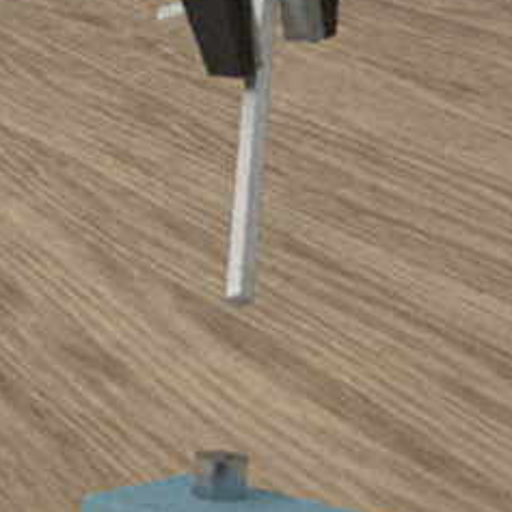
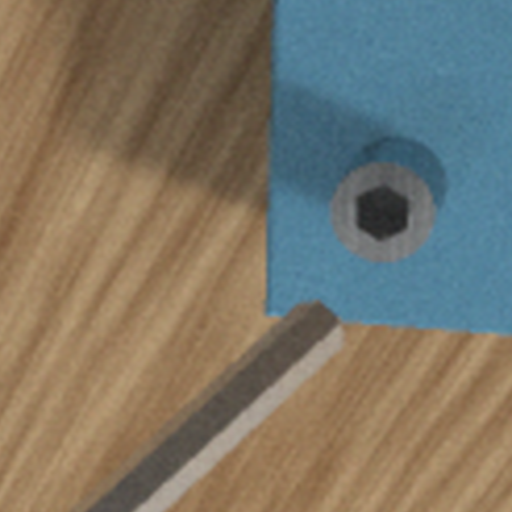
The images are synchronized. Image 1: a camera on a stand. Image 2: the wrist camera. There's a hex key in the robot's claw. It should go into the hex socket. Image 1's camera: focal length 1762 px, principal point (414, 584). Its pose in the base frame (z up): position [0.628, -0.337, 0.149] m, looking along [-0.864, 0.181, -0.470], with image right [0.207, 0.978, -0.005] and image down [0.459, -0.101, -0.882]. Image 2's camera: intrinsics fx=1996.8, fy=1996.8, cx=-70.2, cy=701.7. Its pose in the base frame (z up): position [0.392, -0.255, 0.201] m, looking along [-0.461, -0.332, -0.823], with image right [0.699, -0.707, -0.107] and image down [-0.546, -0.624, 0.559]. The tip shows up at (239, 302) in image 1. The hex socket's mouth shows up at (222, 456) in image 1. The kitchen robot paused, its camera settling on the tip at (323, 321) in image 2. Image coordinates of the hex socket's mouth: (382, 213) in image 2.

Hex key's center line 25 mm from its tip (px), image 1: (250, 166)
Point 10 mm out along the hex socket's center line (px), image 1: (227, 396)
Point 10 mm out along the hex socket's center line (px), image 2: (360, 255)
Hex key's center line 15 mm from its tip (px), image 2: (193, 440)
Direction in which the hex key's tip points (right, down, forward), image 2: [0.70, -0.65, 0.30]
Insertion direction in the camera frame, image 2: [0.35, -0.54, 0.76]
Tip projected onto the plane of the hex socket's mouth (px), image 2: (382, 205)
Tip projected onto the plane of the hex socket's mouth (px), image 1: (225, 457)

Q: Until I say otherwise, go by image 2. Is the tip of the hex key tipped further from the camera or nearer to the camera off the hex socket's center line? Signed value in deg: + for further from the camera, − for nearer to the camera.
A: -30

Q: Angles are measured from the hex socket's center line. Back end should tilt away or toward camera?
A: toward

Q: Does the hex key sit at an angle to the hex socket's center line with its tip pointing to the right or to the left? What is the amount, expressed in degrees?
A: 18° right

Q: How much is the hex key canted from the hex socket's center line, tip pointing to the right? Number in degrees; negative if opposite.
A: 18

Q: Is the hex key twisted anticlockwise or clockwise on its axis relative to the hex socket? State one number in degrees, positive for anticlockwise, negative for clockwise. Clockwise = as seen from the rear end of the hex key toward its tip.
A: -2

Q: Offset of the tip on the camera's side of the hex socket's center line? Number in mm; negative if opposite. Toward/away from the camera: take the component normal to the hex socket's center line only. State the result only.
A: 0.6

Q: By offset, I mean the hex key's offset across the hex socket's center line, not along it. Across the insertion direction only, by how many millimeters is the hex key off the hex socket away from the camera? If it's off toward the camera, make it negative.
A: -0.6 mm
